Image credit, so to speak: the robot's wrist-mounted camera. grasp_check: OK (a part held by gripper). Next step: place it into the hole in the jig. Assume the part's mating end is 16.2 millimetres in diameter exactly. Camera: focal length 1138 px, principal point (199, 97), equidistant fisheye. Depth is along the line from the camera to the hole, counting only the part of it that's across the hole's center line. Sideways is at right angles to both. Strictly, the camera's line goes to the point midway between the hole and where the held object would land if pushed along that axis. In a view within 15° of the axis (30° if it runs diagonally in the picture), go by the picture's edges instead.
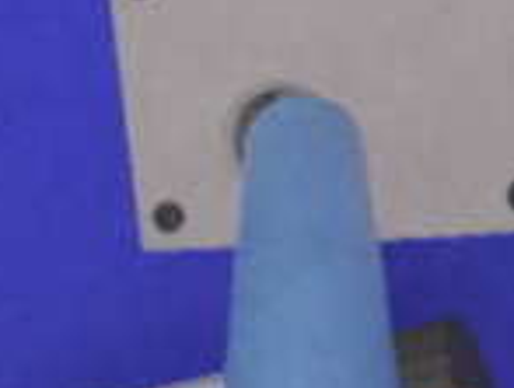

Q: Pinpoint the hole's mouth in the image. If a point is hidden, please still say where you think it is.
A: (280, 142)
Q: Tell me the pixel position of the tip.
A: (304, 147)
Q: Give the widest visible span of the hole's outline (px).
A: 106 px
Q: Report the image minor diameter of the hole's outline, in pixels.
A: 100 px
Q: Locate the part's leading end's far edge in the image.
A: (262, 173)
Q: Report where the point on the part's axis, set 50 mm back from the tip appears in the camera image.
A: (310, 360)
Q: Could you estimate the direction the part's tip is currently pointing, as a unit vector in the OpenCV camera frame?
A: [0.07, -0.37, 0.93]
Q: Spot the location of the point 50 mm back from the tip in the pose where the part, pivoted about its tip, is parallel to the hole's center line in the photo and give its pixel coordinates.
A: (169, 230)
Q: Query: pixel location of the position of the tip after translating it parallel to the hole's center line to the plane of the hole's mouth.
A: (337, 127)
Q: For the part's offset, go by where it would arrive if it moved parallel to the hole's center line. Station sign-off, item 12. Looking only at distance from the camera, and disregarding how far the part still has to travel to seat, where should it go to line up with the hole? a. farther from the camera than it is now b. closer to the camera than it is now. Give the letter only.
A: a
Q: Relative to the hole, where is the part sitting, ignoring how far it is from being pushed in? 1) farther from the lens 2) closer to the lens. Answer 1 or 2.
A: 2
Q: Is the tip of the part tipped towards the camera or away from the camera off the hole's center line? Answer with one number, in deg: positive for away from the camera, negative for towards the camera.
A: 5.3
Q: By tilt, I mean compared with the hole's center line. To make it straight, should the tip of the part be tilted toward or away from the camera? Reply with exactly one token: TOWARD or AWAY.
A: TOWARD
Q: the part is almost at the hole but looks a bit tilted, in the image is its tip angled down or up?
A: its tip is angled up.
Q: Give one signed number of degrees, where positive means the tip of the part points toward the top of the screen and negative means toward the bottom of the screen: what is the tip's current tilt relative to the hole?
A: 20.9
